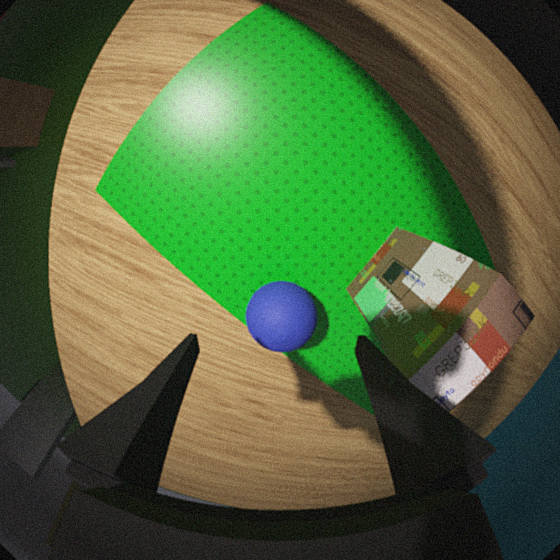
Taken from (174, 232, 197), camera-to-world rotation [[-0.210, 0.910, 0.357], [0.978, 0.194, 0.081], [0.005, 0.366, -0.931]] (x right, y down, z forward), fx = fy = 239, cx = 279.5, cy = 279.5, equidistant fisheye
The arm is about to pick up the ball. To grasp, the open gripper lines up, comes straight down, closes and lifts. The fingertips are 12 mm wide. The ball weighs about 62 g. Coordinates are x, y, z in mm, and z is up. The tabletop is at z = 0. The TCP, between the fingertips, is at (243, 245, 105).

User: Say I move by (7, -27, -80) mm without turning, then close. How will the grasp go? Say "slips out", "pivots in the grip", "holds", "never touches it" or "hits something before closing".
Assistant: hits something before closing
